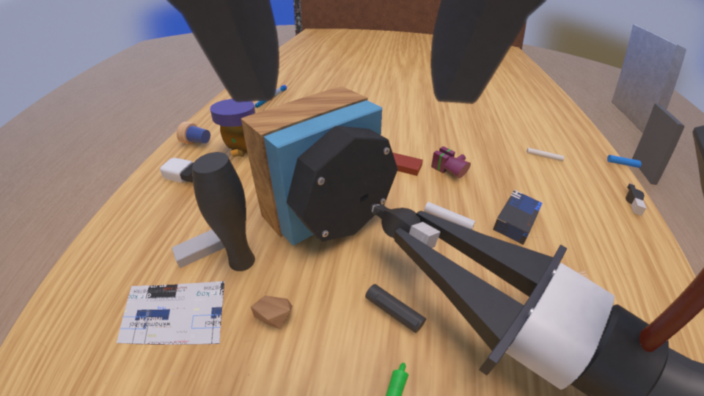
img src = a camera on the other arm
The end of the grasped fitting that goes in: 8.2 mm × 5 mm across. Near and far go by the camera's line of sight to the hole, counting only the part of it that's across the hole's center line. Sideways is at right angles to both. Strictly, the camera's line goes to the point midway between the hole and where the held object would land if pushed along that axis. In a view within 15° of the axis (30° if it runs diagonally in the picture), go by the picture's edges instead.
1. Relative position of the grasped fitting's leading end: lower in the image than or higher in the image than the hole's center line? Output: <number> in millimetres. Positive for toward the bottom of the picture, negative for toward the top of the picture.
+1
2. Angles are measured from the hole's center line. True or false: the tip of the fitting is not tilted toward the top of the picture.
True
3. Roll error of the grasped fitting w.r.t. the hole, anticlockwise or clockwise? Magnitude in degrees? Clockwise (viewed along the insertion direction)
Unclear from this view: somewhere between 41° clockwise and 2° clockwise. A closer look or another angle would help.
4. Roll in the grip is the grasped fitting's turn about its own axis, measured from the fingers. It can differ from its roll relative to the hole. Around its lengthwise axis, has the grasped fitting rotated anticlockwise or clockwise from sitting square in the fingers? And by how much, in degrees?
Unclear from this view: somewhere between 53° clockwise and 15° clockwise. I'd look again from closer, or from another side.
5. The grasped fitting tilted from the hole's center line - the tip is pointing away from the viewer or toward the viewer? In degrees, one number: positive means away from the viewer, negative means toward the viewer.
+3
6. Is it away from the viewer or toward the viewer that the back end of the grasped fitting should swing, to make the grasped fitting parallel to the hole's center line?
away
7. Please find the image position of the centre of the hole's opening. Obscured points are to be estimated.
(364,197)
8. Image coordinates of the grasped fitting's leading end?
(372,206)
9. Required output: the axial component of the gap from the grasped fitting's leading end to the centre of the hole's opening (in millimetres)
12 mm
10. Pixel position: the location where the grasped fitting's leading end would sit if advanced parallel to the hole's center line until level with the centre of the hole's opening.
(362,198)
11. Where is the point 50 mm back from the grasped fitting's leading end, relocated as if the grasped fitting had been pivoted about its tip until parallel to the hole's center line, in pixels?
(422,244)
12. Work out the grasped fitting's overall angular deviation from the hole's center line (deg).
6°
